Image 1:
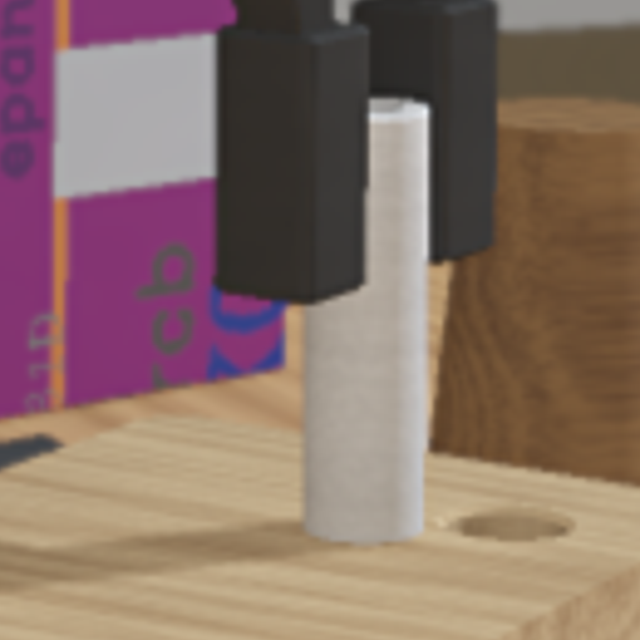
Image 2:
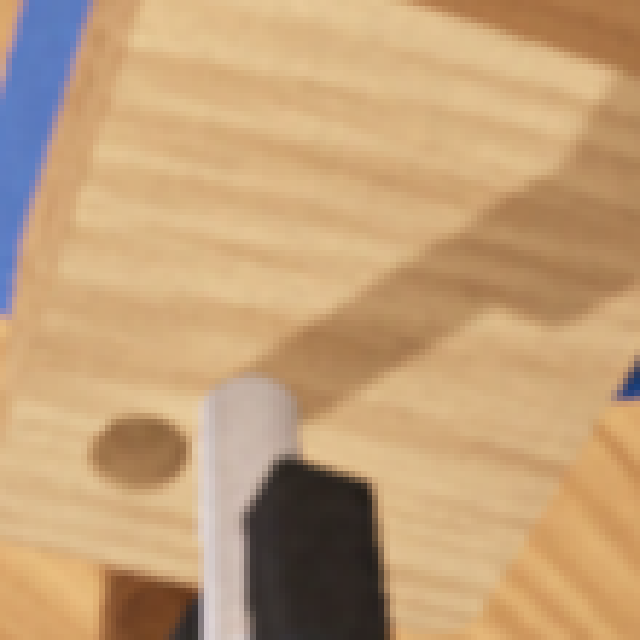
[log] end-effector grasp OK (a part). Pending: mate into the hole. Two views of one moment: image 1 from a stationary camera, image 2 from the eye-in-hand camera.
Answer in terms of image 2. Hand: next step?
Shift the part 8.7 mm to the left and 5.0 mm further from the camera. Then guide it straight in.
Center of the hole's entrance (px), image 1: [506, 522]
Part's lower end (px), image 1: [362, 526]
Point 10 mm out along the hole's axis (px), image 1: [511, 375]
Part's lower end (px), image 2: [249, 414]
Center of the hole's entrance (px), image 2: [143, 456]
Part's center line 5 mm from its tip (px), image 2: [251, 455]
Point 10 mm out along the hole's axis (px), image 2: [139, 541]
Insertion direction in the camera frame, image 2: [0.04, -0.73, 0.68]
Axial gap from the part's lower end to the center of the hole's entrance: 0.2 mm
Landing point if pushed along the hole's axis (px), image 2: [249, 412]
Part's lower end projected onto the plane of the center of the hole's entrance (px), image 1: [362, 530]
